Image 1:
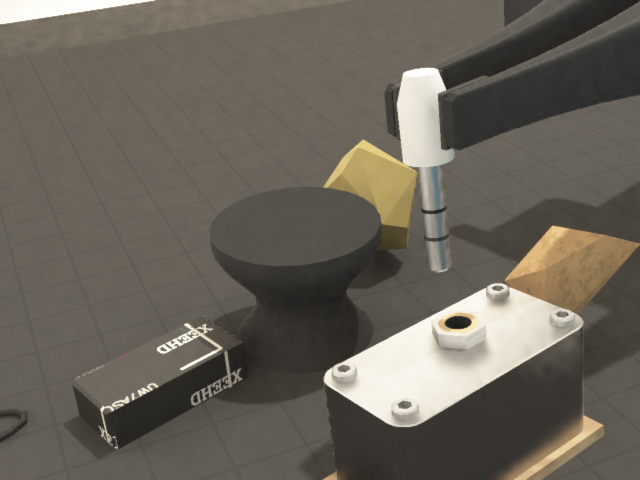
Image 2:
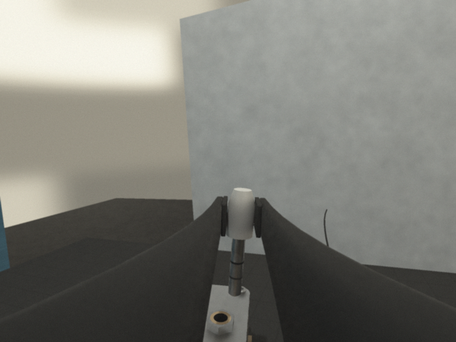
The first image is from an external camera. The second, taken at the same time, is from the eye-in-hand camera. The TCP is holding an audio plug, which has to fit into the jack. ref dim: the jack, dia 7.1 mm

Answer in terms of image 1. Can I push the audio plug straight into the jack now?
Not yet. Swing the audio plug's back end 2 degrees closer to the camera, pivoting on its tip. Shift the audio plug 3.9 mm right and 5.3 mm closer to the camera. Then guide it straight in.
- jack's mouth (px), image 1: (458, 322)
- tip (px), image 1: (439, 268)
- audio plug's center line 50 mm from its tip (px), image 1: (421, 79)
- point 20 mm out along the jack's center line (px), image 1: (453, 253)
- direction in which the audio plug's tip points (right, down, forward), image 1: [0.13, 0.92, 0.37]
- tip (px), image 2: (234, 294)
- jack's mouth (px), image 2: (220, 317)
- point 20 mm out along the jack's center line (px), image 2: (221, 279)
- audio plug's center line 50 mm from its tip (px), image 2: (242, 193)
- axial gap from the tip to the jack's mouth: 13.4 mm
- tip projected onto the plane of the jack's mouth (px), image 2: (233, 320)
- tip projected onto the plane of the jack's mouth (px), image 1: (442, 313)
